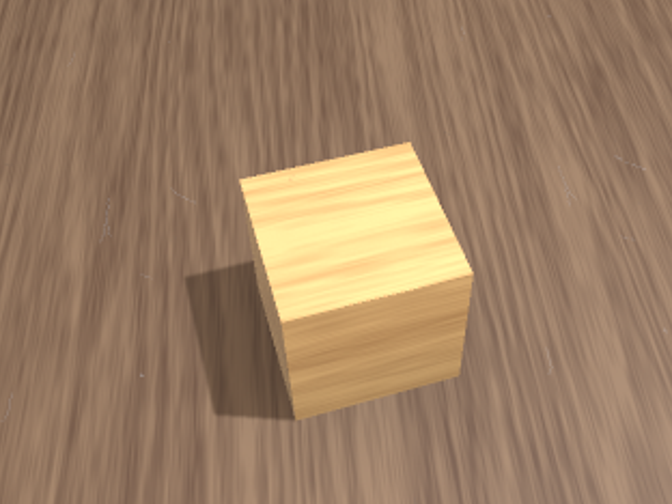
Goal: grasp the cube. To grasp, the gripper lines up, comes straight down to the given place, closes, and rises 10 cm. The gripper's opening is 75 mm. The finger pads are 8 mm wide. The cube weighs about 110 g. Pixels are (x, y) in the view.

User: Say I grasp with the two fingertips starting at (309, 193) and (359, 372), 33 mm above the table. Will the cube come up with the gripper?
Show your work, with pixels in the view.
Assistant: Way in: clear.
The fingers overlap it by 24 mm from their tips.
Width at the pads: 57 mm
Once gripped, the pads press on it head-on.
Weight: about 110 g
Center of mass: (353, 281), 7 mm horizontally from the middle of where it's gripped
The pads can hold that.
Answer: Yes
